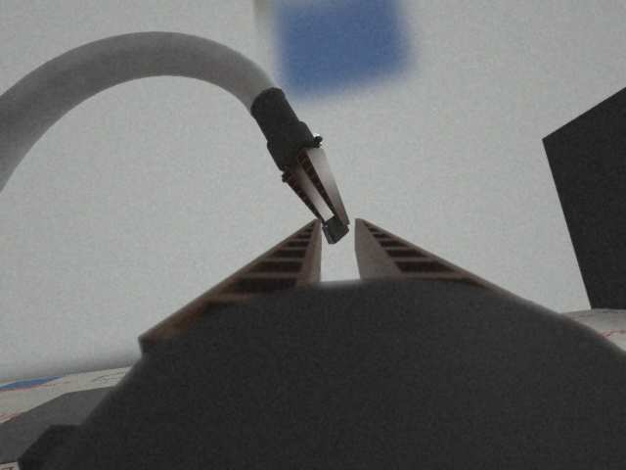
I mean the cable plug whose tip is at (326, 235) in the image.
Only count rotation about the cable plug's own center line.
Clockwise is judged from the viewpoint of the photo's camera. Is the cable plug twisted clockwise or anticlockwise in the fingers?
clockwise
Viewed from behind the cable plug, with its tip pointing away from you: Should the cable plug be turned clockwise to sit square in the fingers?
yes
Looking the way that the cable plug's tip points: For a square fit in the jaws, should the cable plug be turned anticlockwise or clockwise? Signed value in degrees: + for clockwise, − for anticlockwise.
20
